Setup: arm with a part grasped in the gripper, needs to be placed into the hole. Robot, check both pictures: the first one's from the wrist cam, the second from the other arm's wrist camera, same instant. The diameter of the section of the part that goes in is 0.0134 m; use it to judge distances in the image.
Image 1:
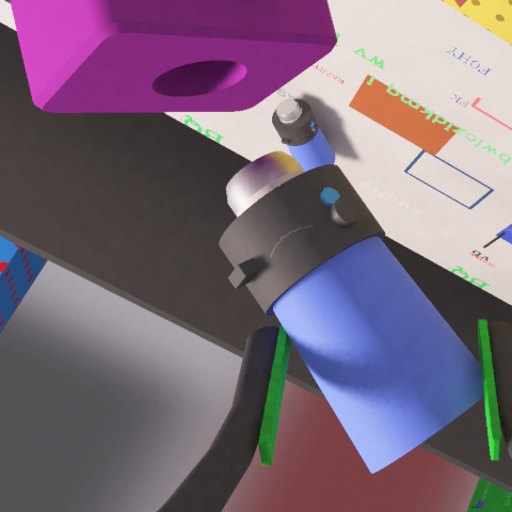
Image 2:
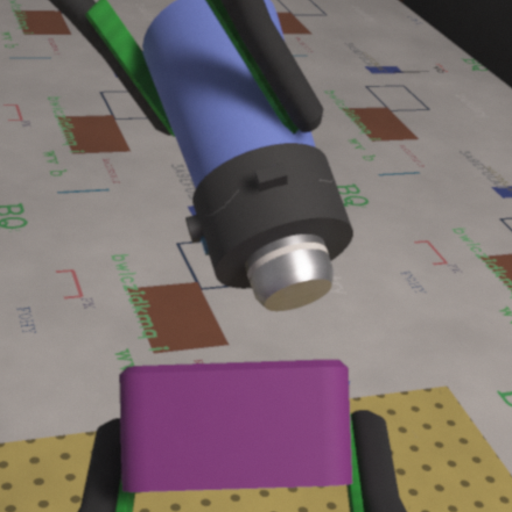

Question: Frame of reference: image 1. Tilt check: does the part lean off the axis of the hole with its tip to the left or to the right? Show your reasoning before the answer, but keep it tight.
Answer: Tip at [255, 172]
50 mm back along its center line: [429, 421]
If it were straight, that would be at [329, 467]
The difference has a component of 106.6 px to the right
At about 6.22 px/mm, that's 106.6 / 6.22 = 17.1 mm
Its back end leans asin(17.1 / 50) = 20° that way, so its tip points to the left
So: Left

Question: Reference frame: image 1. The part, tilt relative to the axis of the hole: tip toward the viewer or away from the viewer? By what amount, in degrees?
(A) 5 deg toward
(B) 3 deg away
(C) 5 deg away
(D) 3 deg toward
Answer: C

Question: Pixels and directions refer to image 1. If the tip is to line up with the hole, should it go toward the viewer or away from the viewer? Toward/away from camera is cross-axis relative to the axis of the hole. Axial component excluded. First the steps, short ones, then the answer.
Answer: Image 1: tip at [255, 172], hole at [200, 79]
Image 2: tip at [298, 295], hole at [239, 369]
Let g be the gap along the axis, d the offset away from image 1's camera, and s the offset to the right in image 1
s ≈ 4.9 mm
In image 1 it looks 16.2 mm out along the axis: 0.94 g + 0.34 d - 0.01 s = 16.2
In image 2 it looks 9.8 mm across the axis (right is positive): 0.86 d - 0.52 s = 9.8
Solving: g = 12.1 mm, d = 14.4 mm
So: Toward

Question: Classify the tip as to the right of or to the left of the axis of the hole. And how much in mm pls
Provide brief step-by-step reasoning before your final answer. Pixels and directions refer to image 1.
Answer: Tip at [255, 172], hole at [200, 79]
Gap along the axis ≈ 12.1 mm
Pushed straight in, it lands at [238, 102]
Its miss has a component of 31.8 px to the right
Scale that way ≈ 6.44 px/mm
Offset = 31.8 / 6.44 = 4.9 mm
So: Right, 4.9 mm
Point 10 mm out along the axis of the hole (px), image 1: [215, 143]
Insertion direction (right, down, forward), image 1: [-0.25, -0.97, 0.07]
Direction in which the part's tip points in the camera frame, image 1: [-0.58, -0.81, 0.09]
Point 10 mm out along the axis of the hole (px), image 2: [236, 301]
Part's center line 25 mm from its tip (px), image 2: [253, 162]
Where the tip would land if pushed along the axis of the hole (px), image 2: [300, 370]
